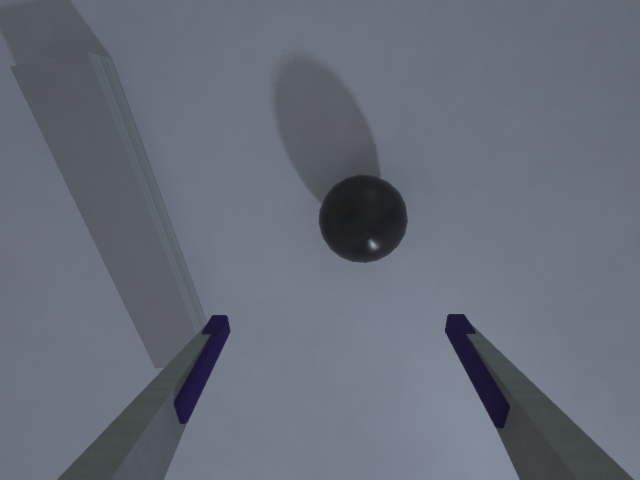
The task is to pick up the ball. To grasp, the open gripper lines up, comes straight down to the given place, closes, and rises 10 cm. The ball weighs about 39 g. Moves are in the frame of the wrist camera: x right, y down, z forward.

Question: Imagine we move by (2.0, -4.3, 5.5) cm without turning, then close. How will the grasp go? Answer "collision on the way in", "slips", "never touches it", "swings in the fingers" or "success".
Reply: success

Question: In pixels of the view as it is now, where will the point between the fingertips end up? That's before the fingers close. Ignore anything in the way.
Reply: (365, 220)
